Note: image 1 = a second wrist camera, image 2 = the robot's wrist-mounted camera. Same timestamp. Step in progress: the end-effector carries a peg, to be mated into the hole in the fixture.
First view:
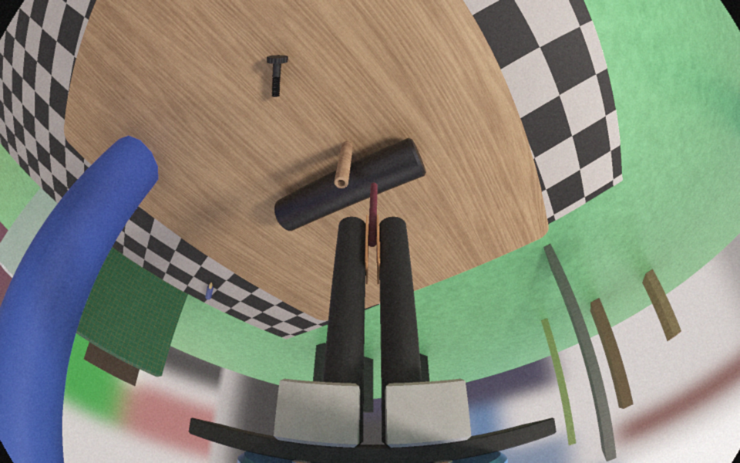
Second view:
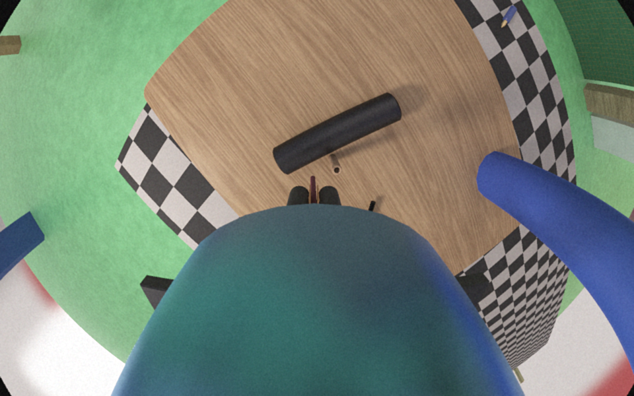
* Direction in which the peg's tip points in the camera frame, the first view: [0.02, -0.68, 0.73]
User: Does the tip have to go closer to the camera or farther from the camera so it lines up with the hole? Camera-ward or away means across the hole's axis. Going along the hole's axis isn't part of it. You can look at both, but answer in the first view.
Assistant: Farther
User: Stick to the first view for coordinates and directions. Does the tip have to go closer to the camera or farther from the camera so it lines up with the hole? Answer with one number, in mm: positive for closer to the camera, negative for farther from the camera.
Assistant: -6.2
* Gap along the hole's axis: 8.4 mm
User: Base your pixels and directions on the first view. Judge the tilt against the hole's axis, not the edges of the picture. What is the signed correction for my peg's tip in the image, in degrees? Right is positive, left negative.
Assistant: -1.7°
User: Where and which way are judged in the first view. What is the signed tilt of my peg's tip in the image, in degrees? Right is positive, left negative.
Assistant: 1.7°
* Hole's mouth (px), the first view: (341, 183)
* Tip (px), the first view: (373, 185)
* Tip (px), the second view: (312, 177)
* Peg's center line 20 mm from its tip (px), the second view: (313, 187)
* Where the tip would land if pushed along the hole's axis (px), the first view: (373, 177)
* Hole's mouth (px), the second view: (336, 170)
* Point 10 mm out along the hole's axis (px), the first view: (339, 192)
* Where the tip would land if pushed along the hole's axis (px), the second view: (312, 174)
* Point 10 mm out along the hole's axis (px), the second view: (338, 173)
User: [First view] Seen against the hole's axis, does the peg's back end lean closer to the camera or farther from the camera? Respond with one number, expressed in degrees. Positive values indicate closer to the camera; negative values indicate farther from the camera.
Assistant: 4.8
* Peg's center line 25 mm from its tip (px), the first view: (373, 210)
